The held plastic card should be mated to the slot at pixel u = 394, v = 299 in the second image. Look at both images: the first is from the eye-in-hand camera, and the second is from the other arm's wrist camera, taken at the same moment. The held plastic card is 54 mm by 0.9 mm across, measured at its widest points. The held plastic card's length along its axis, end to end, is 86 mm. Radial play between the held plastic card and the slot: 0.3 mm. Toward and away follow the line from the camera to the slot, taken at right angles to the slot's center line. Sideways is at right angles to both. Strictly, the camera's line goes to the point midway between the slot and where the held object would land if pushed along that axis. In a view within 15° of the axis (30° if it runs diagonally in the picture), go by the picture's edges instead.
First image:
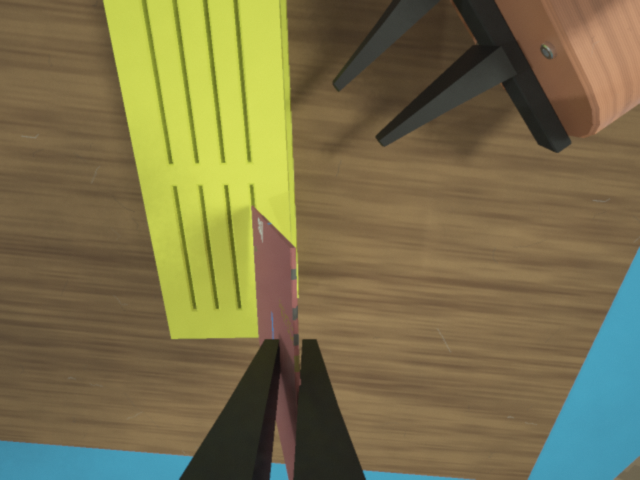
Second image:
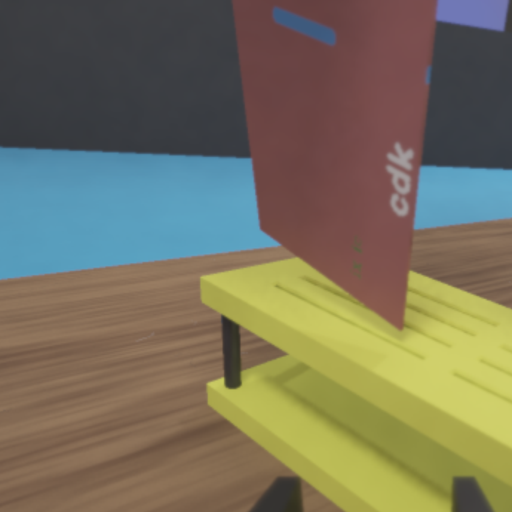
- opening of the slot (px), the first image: (208, 251)
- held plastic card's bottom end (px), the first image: (255, 274)
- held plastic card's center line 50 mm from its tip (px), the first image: (271, 323)
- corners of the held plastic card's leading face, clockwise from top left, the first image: (251, 209), (253, 209), (260, 335), (258, 335)
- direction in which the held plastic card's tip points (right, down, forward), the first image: [-0.23, -0.18, 0.96]
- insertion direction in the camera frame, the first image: [0.00, -0.38, 0.93]
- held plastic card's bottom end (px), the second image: (325, 275)
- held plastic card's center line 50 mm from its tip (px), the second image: (319, 62)
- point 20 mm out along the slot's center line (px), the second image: (401, 228)
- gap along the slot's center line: 9 mm
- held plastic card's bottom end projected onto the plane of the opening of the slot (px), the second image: (323, 308)
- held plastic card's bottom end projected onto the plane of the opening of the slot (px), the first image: (259, 264)
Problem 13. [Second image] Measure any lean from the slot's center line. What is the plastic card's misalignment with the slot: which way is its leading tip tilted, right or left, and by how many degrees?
Right, 2 degrees
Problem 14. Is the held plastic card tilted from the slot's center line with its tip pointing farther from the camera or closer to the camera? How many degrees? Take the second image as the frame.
farther, 17°
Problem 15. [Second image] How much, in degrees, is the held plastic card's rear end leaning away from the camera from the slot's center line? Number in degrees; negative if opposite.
-17
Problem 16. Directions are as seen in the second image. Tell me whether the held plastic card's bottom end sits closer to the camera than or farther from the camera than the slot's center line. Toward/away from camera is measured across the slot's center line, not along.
closer
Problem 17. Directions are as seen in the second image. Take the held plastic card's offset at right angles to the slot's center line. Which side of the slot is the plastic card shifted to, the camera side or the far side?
The camera side, 10 mm.
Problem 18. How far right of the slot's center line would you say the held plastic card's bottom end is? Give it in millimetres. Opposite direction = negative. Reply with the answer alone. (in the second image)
-18
